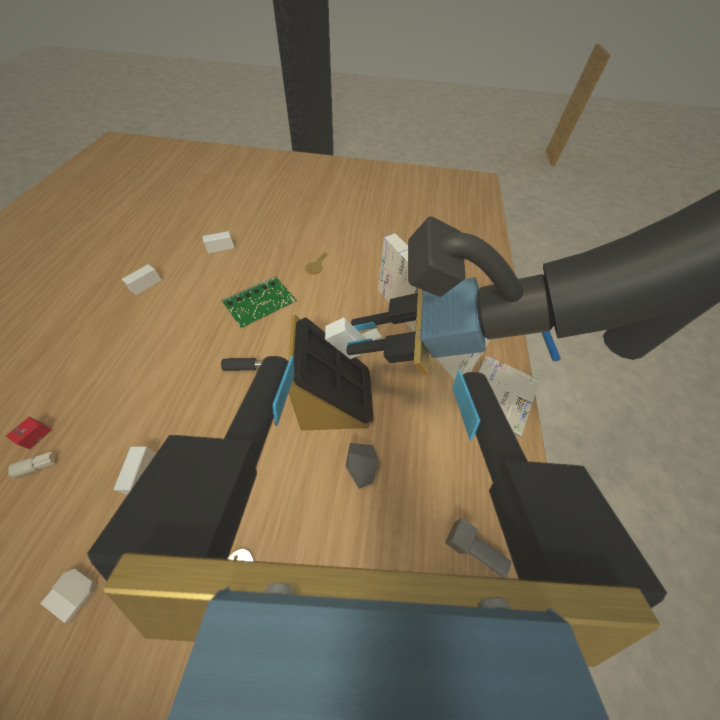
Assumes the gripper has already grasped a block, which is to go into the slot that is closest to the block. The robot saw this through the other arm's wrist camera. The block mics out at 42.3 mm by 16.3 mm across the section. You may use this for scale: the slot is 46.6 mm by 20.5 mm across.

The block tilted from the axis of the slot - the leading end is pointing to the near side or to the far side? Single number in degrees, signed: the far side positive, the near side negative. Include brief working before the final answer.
If it were straight, the block would be seen about 62° from end-on
It's seen about 62° from end-on
Its back end leans 62 - 62 = 0°
Answer: 0
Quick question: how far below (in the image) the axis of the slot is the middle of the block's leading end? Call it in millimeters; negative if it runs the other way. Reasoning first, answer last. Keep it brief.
Leading end at (337, 343), slot at (324, 347)
Gap along the axis ≈ 15.5 mm
Pushed straight in, it lands at (325, 348)
Its miss has a component of 1.5 px toward the bottom of the picture
Scale that way ≈ 0.97 px/mm
Offset = 1.5 / 0.97 = 1.5 mm
Answer: 1.5
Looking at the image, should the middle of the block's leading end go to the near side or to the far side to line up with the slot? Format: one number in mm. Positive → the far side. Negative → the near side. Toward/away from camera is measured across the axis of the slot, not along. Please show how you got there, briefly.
Leading end at (337, 343), slot at (324, 347)
Gap along the axis ≈ 15.5 mm
Pushed straight in, it lands at (325, 348)
Its miss has a component of 0.6 px to the far side
Scale that way ≈ 0.49 px/mm
Offset = 0.6 / 0.49 = 1.2 mm
Answer: -1.2
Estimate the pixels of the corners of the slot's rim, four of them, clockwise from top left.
(309, 328), (337, 349), (337, 365), (309, 344)
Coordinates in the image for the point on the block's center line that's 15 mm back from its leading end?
(349, 338)
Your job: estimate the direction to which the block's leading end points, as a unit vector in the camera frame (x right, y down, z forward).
[-0.84, 0.33, 0.43]
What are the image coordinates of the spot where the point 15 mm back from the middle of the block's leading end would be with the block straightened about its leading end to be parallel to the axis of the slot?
(349, 338)
